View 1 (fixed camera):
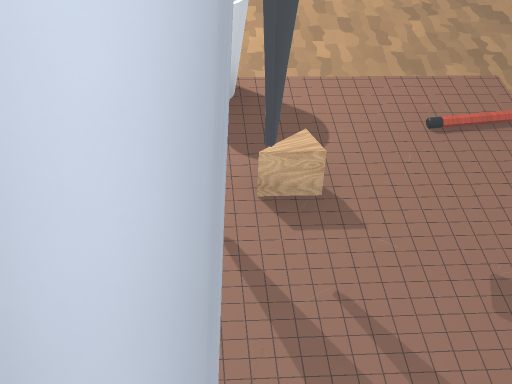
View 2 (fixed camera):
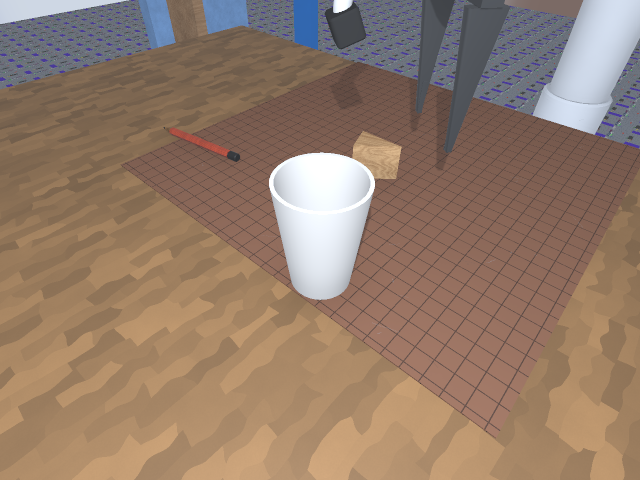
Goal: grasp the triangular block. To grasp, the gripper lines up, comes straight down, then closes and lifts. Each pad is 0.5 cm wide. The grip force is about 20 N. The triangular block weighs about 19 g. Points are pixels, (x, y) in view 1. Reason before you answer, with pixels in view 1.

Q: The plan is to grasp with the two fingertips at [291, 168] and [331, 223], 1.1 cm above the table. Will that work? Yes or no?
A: Way in: a finger hits the triangular block at [291, 136].
Answer: No
